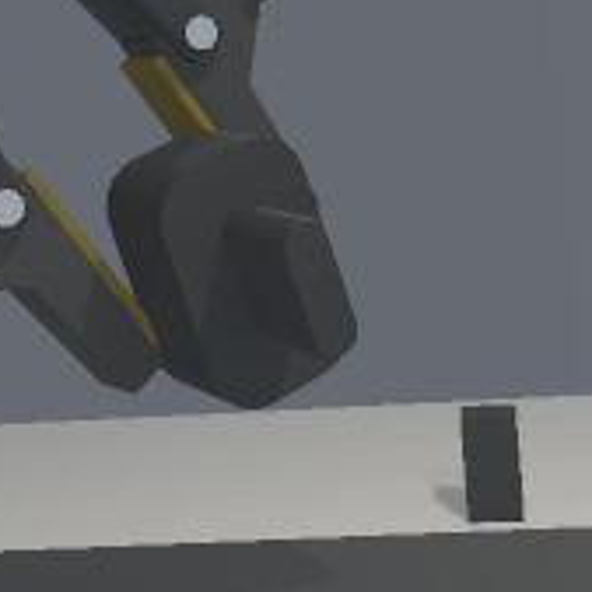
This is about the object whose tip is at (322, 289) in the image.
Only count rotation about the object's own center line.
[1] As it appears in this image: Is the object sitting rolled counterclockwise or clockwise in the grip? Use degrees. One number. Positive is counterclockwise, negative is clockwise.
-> -17
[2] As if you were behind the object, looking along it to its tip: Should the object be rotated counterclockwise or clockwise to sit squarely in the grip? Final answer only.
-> Clockwise
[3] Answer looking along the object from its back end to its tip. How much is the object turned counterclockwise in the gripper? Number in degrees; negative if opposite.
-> 17
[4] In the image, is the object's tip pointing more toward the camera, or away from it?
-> Toward
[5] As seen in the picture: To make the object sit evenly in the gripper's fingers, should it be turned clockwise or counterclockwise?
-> Counterclockwise
